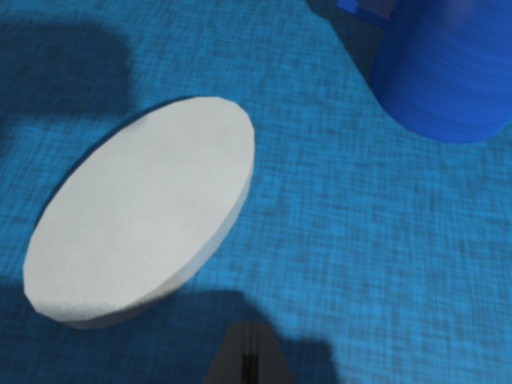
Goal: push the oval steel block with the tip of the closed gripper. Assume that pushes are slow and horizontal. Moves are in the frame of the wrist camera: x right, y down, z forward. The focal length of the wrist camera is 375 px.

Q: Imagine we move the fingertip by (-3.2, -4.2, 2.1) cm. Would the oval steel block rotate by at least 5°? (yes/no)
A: no

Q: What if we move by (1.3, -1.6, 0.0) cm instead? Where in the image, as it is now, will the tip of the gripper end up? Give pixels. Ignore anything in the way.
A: (290, 294)

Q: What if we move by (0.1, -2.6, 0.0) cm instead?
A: (252, 264)
